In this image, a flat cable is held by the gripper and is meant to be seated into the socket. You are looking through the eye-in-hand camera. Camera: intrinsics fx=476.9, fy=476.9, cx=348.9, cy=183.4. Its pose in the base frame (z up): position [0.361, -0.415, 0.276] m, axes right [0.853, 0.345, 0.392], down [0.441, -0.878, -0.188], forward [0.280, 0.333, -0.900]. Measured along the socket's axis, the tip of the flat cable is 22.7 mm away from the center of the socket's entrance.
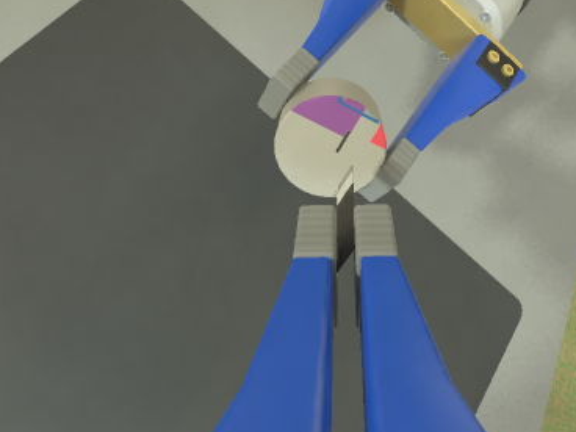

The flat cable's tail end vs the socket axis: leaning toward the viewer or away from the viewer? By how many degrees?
0 deg

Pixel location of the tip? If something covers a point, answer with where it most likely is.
(345, 176)

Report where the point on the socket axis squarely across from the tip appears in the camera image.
(345, 176)

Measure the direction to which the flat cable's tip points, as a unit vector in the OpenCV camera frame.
[-0.01, -0.49, 0.87]

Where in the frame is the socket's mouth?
(343, 142)

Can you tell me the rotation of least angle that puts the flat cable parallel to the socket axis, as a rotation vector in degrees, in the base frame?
[-1, 1, 1]

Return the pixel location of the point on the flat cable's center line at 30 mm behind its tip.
(345, 239)

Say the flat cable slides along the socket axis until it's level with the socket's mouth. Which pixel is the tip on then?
(343, 142)

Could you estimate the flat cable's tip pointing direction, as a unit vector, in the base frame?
[0.02, 0.72, -0.70]

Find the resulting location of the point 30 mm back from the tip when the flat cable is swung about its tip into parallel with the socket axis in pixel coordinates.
(348, 239)

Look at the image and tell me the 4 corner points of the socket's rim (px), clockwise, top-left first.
(348, 131), (351, 132), (338, 153), (335, 152)

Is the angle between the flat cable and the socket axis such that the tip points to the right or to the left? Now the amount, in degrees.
right, 1 deg

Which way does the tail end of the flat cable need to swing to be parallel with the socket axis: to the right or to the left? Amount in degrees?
right, 1 deg

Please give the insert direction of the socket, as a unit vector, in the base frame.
[0.00, 0.71, -0.71]

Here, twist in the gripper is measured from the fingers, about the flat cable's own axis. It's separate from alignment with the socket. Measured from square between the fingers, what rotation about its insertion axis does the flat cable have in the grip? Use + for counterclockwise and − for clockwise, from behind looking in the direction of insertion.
-30°

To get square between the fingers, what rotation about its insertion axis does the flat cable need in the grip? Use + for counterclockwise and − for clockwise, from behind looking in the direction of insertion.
30°
